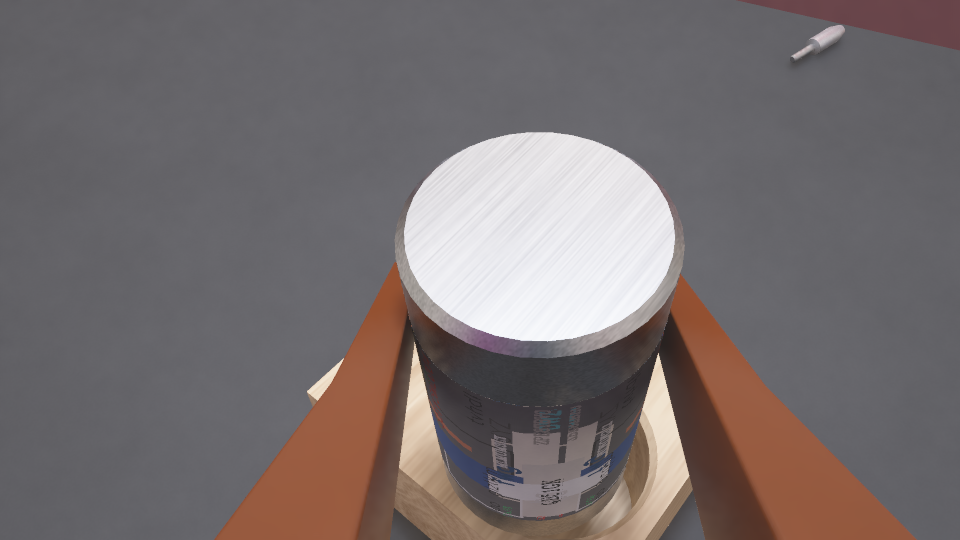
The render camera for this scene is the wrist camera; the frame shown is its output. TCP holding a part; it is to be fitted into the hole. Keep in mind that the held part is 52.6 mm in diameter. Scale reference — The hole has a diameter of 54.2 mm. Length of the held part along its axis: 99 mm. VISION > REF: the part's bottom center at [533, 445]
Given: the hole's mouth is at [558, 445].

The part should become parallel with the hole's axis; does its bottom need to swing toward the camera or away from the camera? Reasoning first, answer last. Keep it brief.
If it were straight, the part would be seen about 27° from end-on
It's seen about 23° from end-on
Its rear end leans 27 - 23 = 4° toward the camera, so its bottom points away from the camera
Answer: toward

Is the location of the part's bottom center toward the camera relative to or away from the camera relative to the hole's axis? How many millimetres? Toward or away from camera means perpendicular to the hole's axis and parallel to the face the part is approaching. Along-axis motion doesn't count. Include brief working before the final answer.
Bottom at [533, 445], hole at [558, 445]
Gap along the axis ≈ 6.5 mm
Pushed straight in, it lands at [533, 455]
Its miss has a component of 12.6 px toward the camera
Scale that way ≈ 3.12 px/mm
Offset = 12.6 / 3.12 = 4.0 mm
Answer: toward, 4.0 mm

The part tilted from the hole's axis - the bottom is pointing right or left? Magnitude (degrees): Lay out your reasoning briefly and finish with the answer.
Bottom at [533, 445]
50 mm back along its center line: [535, 358]
If it were straight, that would be at [540, 348]
The difference has a component of 3.6 px left
At about 4.28 px/mm, that's 3.6 / 4.28 = 0.8 mm
Its rear end leans asin(0.8 / 50) = 1° that way, so its bottom points right
Answer: right, 1°

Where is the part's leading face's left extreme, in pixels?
[450, 436]

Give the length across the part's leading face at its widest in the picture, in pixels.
170 px

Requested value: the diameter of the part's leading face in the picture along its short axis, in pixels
159 px

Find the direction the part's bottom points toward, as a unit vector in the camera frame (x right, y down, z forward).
[0.05, 0.59, 0.80]

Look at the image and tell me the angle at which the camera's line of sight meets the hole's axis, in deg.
27°

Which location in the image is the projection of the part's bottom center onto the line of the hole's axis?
[559, 435]
